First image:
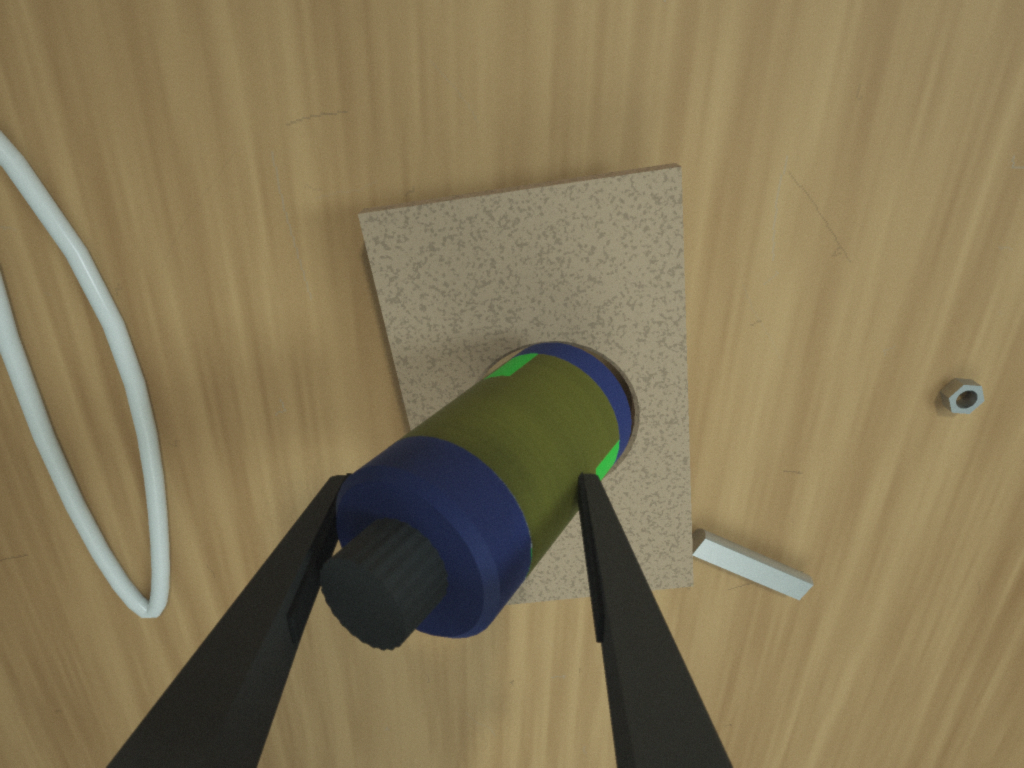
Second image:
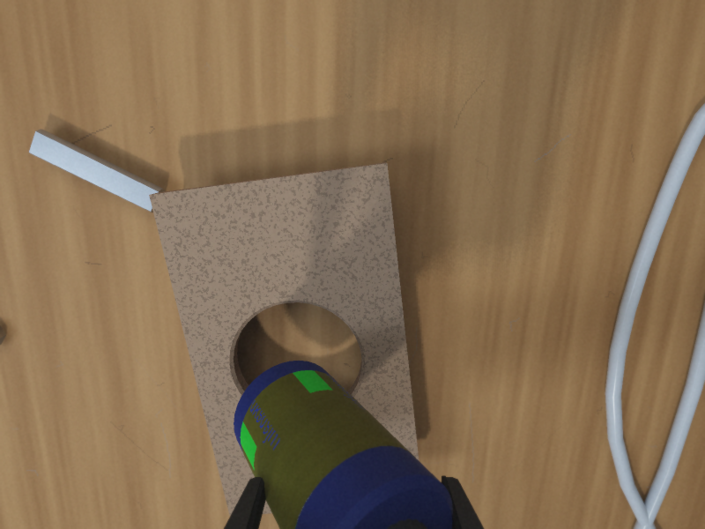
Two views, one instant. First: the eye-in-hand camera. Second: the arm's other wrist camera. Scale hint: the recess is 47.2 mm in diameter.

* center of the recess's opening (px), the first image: (552, 421)
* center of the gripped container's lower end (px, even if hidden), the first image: (565, 407)
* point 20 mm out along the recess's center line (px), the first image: (555, 460)
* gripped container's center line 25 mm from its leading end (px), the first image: (518, 452)
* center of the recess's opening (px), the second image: (297, 364)
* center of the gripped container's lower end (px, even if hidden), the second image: (285, 408)
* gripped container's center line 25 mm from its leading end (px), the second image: (316, 449)
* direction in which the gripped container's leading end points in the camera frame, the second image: [-0.49, -0.23, 0.84]
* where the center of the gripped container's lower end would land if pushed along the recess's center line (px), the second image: (290, 390)
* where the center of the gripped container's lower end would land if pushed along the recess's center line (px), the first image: (563, 387)

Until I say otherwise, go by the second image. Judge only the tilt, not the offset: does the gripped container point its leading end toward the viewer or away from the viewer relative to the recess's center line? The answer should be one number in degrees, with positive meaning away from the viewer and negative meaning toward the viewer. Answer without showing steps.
+8

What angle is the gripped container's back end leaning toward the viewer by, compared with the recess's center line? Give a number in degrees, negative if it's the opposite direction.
+8

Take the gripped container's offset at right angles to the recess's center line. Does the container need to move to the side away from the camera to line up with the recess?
No

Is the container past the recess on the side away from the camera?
Yes

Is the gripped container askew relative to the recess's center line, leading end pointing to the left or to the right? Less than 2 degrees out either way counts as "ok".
left

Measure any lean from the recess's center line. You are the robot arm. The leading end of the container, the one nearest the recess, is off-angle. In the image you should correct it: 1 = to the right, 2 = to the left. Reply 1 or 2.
1
